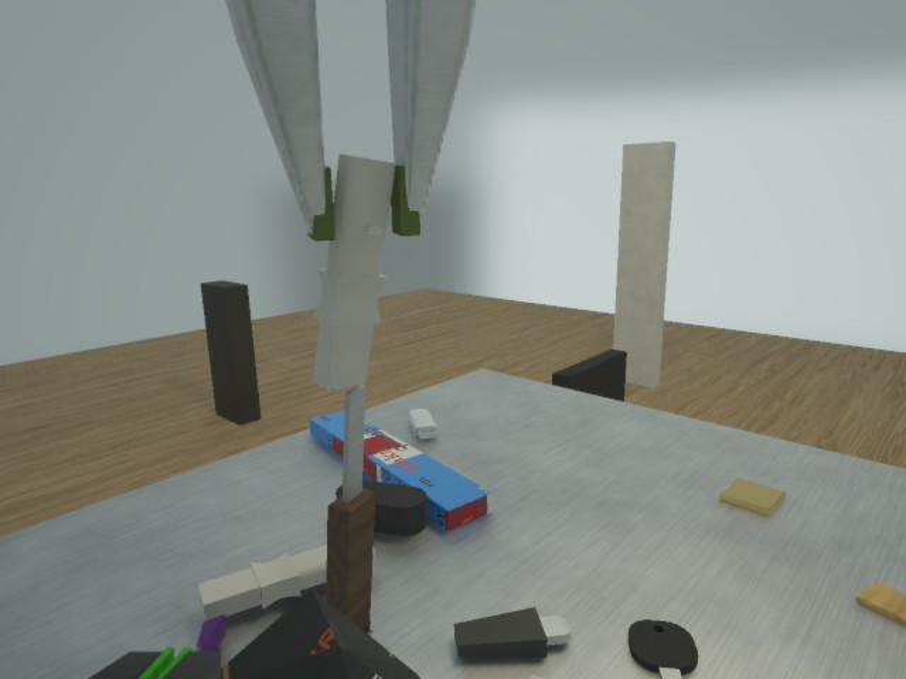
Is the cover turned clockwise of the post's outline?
Yes.
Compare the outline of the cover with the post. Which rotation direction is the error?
Clockwise
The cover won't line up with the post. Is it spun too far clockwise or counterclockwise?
It's spun 20° too far clockwise.
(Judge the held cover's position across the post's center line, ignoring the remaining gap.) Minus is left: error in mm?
-6 mm
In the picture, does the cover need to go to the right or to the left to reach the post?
It needs to go to the right.
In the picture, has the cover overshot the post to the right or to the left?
It has overshot to the left.
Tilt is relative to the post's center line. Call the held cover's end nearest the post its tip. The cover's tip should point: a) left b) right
b
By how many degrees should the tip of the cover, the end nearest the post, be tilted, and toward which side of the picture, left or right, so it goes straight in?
6° to the right
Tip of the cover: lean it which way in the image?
Right
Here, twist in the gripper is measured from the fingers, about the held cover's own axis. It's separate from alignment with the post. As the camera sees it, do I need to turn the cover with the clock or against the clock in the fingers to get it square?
with
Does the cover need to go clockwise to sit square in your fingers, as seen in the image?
Yes
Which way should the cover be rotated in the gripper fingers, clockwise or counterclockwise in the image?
Clockwise
